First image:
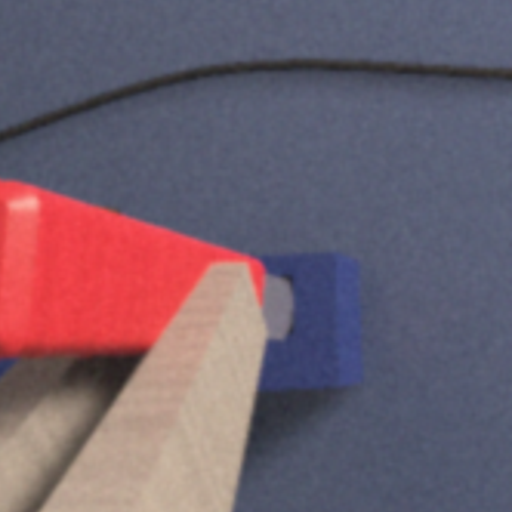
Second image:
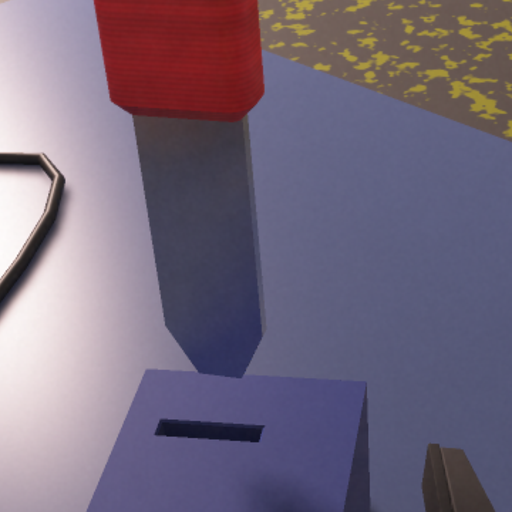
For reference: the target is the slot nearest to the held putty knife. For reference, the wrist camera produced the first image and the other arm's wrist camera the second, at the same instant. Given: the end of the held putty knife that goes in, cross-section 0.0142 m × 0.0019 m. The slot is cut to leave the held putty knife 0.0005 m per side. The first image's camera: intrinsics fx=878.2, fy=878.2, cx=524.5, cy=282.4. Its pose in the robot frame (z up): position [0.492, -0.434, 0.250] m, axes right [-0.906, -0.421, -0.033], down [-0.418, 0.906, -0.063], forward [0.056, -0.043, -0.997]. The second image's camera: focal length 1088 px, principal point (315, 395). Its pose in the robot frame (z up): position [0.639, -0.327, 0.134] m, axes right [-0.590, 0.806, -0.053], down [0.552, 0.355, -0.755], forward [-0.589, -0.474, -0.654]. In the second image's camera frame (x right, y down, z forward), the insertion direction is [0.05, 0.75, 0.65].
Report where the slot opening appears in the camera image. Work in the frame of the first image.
(286, 305)
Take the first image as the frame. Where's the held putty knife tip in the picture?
(290, 311)
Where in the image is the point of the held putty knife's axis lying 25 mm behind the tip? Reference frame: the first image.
(262, 307)
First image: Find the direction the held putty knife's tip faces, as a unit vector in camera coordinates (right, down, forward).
[-0.02, 0.07, 1.00]
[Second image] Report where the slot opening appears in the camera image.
(209, 430)
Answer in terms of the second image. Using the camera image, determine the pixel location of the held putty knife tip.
(221, 373)
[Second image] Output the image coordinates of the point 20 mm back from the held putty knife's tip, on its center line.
(206, 251)
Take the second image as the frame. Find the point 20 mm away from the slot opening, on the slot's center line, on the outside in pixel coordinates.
(192, 320)
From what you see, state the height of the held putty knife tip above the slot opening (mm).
8.1
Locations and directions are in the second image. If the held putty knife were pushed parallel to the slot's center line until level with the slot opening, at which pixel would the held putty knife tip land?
(227, 416)
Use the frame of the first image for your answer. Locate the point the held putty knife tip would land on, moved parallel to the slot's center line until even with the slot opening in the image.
(299, 312)
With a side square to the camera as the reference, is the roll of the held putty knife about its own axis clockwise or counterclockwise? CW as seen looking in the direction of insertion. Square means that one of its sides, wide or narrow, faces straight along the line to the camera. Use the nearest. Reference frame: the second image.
clockwise
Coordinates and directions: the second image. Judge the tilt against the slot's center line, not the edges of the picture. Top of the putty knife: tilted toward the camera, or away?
Away
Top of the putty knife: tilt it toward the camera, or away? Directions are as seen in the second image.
Toward
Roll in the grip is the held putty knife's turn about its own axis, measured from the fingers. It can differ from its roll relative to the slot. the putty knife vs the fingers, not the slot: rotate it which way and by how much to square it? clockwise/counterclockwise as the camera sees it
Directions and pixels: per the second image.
counterclockwise, 6°
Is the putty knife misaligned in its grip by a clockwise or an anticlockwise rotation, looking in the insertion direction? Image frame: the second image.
Clockwise
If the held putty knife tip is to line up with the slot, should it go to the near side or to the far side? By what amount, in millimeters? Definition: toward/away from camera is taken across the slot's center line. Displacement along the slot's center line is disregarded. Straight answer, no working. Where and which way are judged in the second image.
2.5 mm to the near side
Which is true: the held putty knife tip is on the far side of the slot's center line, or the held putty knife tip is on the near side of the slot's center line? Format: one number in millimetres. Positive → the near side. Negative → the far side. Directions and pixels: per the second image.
-2.5
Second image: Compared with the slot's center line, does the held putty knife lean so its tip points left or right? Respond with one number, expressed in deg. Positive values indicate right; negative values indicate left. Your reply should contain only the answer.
-1
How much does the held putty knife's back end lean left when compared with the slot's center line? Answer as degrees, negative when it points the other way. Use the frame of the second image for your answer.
-1
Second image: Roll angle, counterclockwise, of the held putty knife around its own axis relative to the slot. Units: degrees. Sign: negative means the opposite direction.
-6
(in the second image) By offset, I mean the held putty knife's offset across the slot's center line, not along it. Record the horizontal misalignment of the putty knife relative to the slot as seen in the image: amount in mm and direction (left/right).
2.9 mm right
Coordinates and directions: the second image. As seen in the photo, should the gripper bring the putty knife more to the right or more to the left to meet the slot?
It should bring it more to the left.
